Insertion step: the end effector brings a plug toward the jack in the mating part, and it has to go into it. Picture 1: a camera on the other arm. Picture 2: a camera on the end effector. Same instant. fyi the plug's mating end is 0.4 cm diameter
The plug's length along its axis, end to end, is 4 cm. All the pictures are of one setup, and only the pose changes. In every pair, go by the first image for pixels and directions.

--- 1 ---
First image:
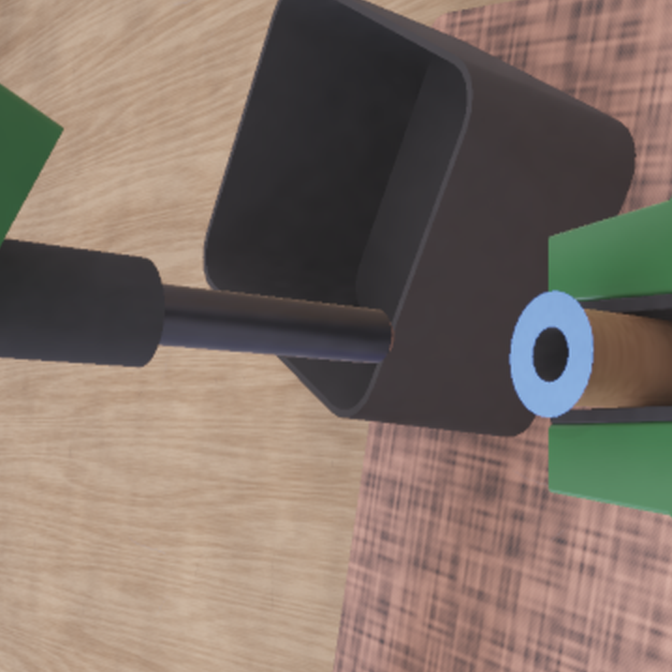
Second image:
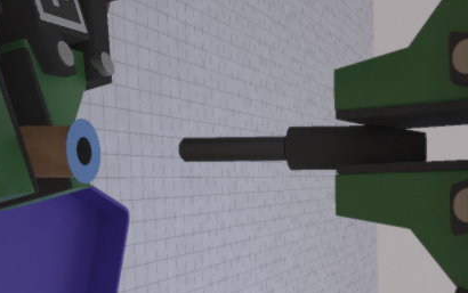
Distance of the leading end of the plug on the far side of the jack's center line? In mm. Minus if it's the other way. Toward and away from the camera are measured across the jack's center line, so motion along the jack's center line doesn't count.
0.0

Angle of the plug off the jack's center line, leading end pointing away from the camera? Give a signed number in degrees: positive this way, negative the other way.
0

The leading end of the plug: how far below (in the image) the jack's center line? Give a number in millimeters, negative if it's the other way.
0.0

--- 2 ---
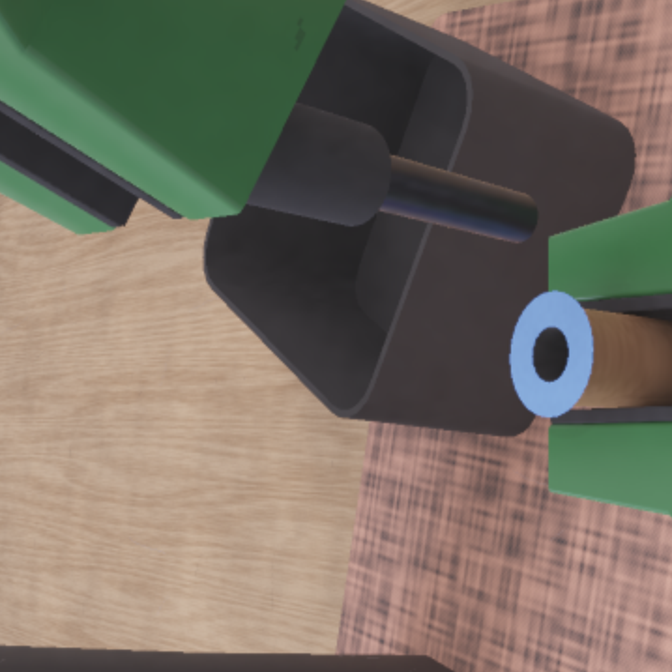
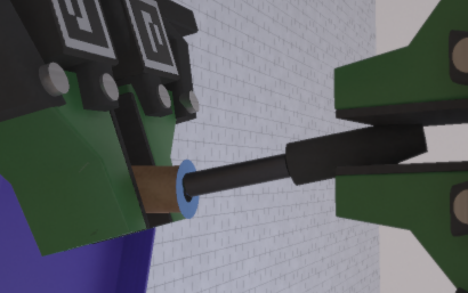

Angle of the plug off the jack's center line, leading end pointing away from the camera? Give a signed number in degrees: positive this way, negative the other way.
10

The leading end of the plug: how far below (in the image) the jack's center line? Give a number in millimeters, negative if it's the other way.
-10.6

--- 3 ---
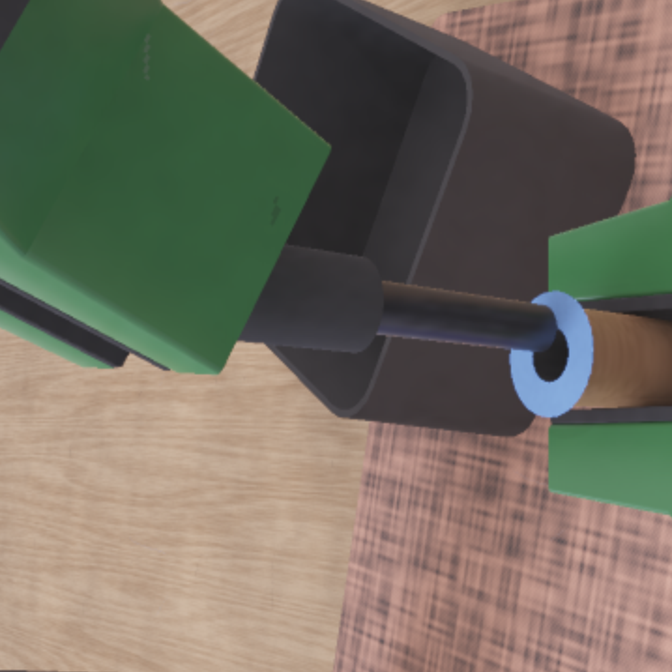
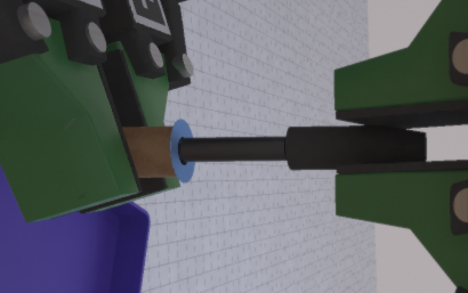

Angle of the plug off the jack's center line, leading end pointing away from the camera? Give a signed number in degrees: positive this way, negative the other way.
-1

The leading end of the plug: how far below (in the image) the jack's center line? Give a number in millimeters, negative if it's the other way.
-2.1

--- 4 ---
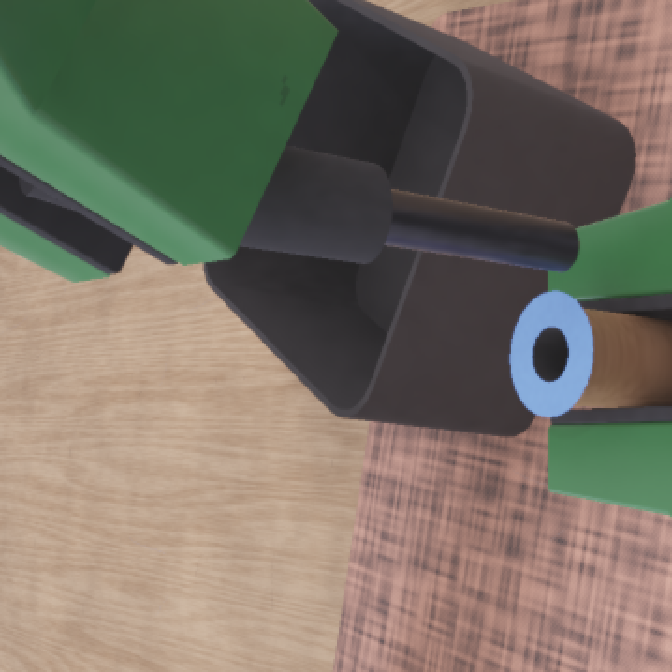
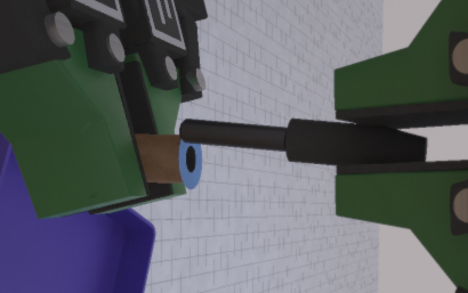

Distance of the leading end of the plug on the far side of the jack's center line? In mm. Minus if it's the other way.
-2.8

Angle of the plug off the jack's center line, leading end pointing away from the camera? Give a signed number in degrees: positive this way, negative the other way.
-4

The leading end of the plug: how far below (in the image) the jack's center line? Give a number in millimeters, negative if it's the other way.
-8.8
